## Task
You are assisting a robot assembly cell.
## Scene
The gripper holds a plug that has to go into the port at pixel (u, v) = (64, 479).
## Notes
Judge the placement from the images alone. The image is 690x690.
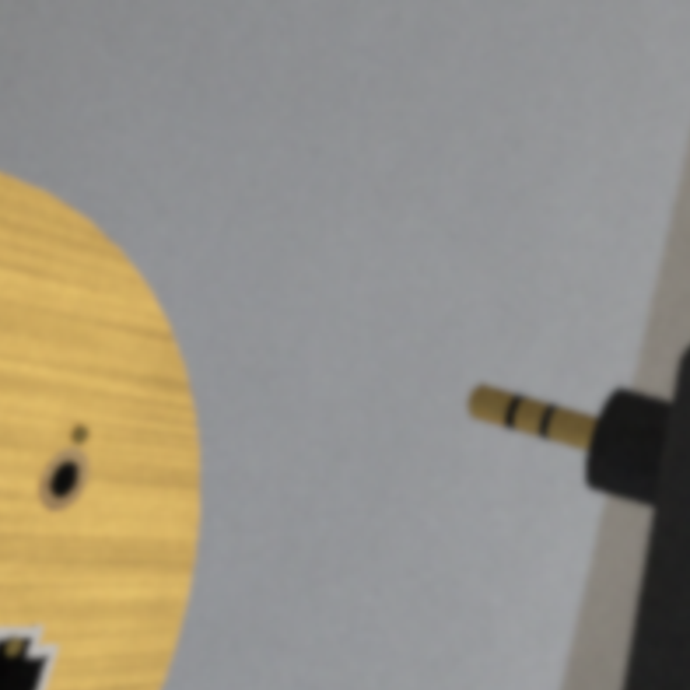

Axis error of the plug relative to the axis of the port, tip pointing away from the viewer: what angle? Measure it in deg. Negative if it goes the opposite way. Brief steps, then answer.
Tip at (473, 399)
10 mm back along its center line: (568, 427)
If it were straight, that would be at (566, 426)
The difference has a component of 2.9 px away from the viewer
At about 4.09 px/mm, that's 2.9 / 4.09 = 0.7 mm
Its rear end leans asin(0.7 / 10) = 4° that way, so its tip points toward the viewer
=> -4

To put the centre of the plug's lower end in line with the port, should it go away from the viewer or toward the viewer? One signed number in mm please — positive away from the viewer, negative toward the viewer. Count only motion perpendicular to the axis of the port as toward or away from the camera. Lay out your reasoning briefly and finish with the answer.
Tip at (473, 399), port at (64, 479)
Gap along the axis ≈ 44.0 mm
Pushed straight in, it lands at (90, 289)
Its miss has a component of 43.1 px toward the viewer
Scale that way ≈ 6.59 px/mm
Offset = 43.1 / 6.59 = 6.5 mm
=> +6.5

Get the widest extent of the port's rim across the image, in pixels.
41 px

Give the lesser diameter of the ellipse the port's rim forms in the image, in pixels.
26 px

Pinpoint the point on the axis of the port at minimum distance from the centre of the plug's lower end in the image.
(436, 596)
